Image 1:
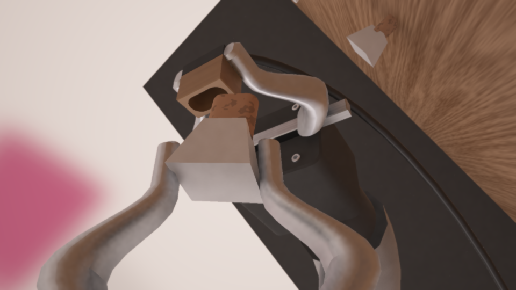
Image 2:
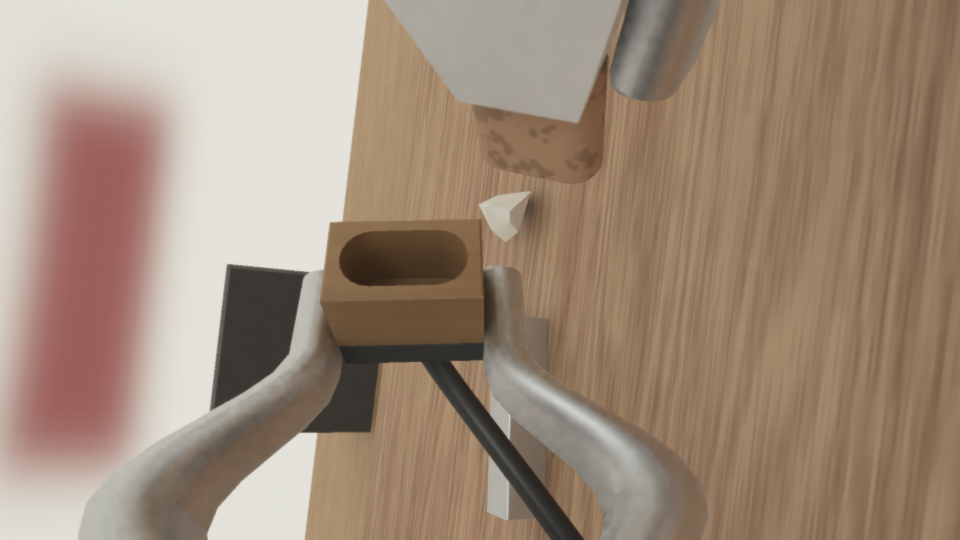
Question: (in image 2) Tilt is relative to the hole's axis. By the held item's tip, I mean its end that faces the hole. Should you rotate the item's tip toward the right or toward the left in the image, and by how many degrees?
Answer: Toward the left, 6°
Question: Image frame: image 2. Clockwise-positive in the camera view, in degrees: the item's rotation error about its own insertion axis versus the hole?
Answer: 23°
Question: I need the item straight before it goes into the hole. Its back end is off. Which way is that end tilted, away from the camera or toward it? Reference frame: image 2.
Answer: Away from the camera.
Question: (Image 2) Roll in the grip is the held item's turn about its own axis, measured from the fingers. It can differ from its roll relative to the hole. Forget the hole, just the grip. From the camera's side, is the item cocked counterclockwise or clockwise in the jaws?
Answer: counterclockwise
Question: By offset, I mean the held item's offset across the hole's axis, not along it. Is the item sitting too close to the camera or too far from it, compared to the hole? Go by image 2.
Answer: Too far
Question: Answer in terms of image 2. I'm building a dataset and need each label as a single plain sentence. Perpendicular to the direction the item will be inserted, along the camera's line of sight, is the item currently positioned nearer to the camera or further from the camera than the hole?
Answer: It is positioned further from the camera.
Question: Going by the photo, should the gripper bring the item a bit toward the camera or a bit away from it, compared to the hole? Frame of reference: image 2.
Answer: A bit toward the camera, 5.8 mm.
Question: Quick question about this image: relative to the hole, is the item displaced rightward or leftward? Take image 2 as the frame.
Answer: It's displaced rightward.
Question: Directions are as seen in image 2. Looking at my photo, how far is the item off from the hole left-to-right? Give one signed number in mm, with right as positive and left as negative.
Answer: +21.0 mm
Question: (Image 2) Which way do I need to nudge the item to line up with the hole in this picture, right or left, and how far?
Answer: Left, 21.0 mm
